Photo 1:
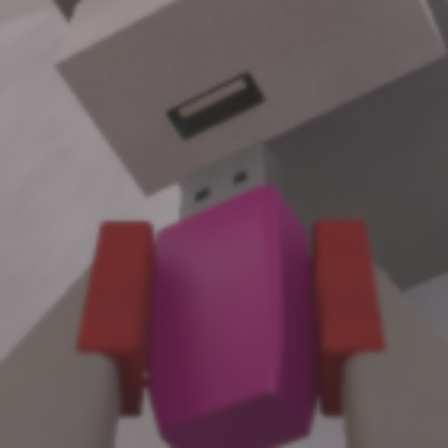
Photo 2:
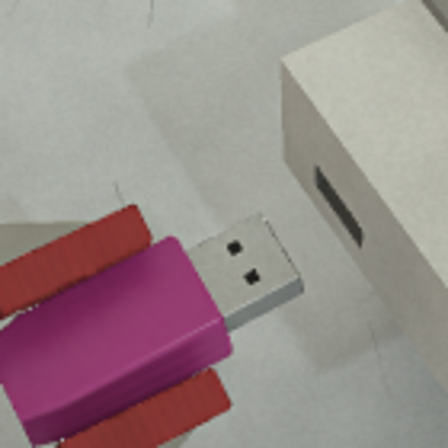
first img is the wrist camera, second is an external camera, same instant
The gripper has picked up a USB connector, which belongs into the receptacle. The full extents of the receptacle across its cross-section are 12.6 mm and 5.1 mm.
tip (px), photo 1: [229, 169]
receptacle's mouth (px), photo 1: [215, 106]
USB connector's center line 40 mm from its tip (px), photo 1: [234, 422]
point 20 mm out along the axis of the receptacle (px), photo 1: [210, 186]
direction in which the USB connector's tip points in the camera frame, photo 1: [-0.02, -0.63, 0.78]
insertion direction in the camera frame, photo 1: [0.01, -0.52, 0.86]
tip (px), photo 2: [282, 251]
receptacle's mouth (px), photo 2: [338, 206]
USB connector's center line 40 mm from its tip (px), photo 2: [17, 391]
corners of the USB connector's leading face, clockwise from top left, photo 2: [260, 210], [300, 276], [305, 293], [265, 228]
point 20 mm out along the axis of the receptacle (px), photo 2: [208, 269]
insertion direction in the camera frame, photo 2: [0.87, -0.36, 0.33]
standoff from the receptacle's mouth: 0.85 cm
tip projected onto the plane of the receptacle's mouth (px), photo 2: [336, 225]
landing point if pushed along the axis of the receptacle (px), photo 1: [230, 136]

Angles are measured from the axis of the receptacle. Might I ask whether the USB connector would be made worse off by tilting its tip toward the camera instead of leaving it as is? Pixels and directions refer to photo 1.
Yes

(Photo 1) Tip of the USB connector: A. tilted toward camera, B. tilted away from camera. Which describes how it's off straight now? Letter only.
A

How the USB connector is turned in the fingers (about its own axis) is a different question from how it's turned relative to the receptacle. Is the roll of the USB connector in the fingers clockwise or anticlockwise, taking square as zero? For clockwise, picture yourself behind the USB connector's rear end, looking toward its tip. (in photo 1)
anticlockwise

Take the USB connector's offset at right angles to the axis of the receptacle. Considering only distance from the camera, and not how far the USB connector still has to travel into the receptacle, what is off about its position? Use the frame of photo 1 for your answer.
It is too far from the camera

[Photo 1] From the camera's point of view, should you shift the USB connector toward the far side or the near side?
The near side

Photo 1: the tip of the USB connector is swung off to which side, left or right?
left

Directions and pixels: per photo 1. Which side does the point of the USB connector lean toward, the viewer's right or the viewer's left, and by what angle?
The viewer's left, 2°
